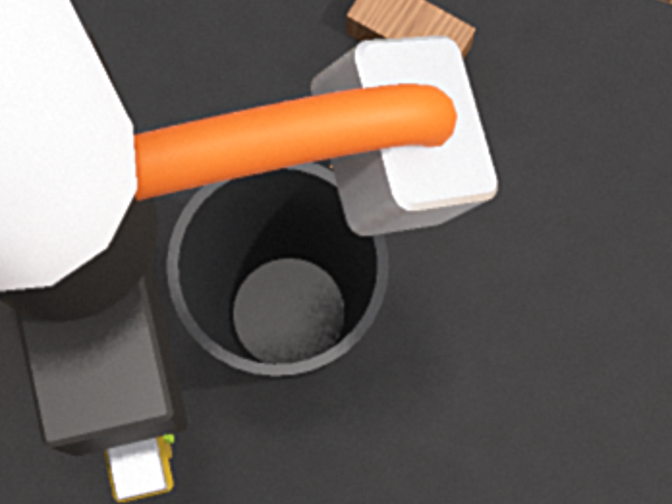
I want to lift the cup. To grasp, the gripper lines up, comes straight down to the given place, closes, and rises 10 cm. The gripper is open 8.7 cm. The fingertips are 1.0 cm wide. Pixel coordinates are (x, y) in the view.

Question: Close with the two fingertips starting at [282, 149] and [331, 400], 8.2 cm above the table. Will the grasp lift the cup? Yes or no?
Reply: Yes
